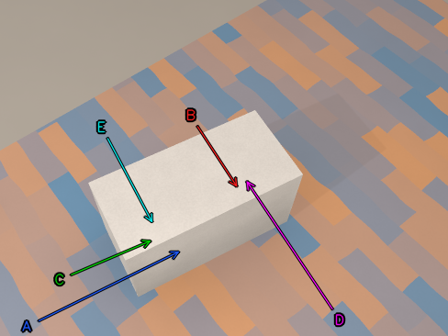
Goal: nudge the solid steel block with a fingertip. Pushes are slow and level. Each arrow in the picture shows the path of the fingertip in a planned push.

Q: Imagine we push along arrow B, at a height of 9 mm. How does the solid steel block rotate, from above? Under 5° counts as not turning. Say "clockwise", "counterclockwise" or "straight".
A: clockwise
